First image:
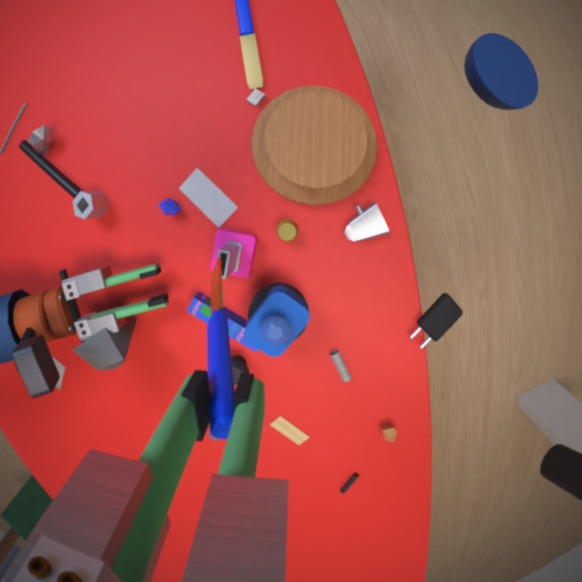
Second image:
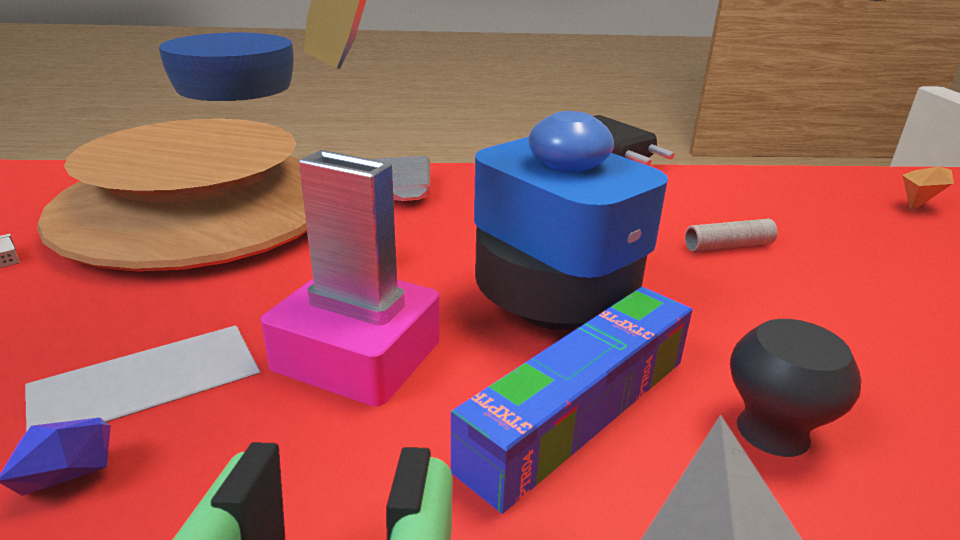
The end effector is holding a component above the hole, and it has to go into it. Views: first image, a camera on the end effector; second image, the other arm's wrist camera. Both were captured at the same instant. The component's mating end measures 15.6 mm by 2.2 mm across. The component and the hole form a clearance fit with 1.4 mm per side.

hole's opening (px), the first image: (222, 264)
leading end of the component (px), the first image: (215, 264)
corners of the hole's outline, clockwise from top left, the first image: (220, 252), (226, 254), (223, 275), (217, 274)
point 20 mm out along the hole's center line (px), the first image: (216, 269)
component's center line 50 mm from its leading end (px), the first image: (216, 302)
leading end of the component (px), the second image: (321, 60)
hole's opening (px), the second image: (345, 161)
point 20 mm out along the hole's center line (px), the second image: (338, 86)
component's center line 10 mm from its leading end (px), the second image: (332, 20)
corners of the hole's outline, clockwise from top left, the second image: (311, 158), (322, 153), (379, 164), (369, 170)
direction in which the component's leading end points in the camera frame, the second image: [-0.35, 0.88, 0.32]
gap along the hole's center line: 25.7 mm
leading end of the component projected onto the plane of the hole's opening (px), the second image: (330, 157)
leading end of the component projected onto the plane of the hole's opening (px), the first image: (223, 258)
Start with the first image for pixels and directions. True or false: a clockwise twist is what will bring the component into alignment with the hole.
False
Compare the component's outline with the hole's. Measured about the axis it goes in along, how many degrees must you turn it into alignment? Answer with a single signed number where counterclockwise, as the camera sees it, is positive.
+12 degrees
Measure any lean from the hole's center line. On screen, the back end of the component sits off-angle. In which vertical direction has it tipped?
Down
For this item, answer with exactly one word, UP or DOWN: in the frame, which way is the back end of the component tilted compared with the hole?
DOWN
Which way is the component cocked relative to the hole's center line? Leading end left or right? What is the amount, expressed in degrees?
left, 13°
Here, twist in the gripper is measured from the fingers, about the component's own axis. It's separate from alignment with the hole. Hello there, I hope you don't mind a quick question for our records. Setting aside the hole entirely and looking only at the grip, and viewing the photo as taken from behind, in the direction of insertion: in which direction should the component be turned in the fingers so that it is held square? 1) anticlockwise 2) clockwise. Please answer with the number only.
1
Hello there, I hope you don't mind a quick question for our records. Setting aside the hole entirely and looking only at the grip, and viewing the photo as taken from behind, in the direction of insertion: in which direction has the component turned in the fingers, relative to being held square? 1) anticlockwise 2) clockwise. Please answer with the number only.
2
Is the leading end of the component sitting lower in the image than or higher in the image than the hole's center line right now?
higher
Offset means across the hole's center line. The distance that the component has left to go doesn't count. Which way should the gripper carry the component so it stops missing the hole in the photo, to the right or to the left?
It should carry it to the left.
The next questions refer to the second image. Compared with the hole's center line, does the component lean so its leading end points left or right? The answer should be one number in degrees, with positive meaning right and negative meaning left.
-21
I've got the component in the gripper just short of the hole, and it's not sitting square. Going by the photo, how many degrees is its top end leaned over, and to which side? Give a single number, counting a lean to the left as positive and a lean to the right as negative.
-21°
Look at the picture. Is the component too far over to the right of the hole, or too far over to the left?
left
